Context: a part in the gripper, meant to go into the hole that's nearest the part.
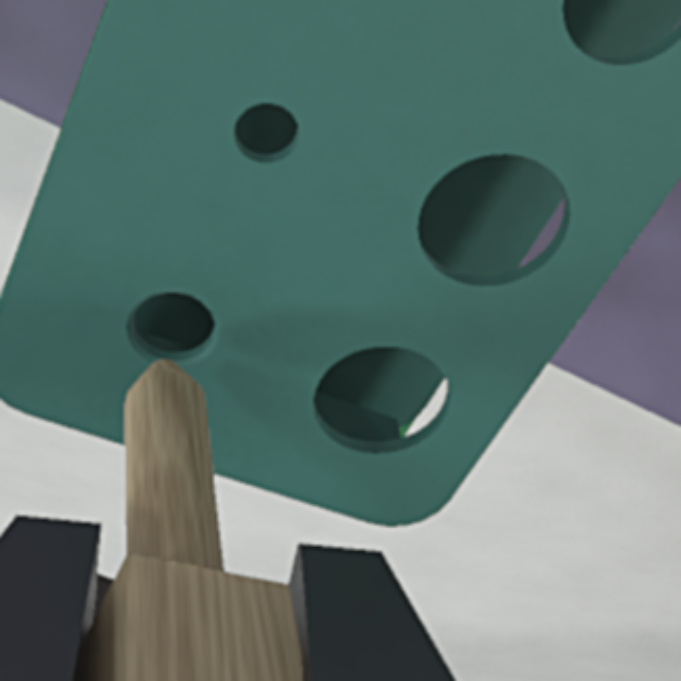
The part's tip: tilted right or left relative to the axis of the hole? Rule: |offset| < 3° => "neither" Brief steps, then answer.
Tip at (163, 372)
30 mm back along its center line: (174, 565)
If it were straight, that would be at (139, 562)
The difference has a component of 35.6 px right
At about 10.0 px/mm, that's 35.6 / 10.0 = 3.6 mm
Its tail end leans asin(3.6 / 30) = 7° that way, so its tip points left
Answer: left
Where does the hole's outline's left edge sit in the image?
(131, 325)
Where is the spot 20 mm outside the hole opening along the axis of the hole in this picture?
(160, 430)
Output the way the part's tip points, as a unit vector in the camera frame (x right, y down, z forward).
[-0.12, -0.47, 0.88]
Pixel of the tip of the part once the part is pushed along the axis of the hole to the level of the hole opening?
(168, 332)
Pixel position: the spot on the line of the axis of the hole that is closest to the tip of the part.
(168, 369)
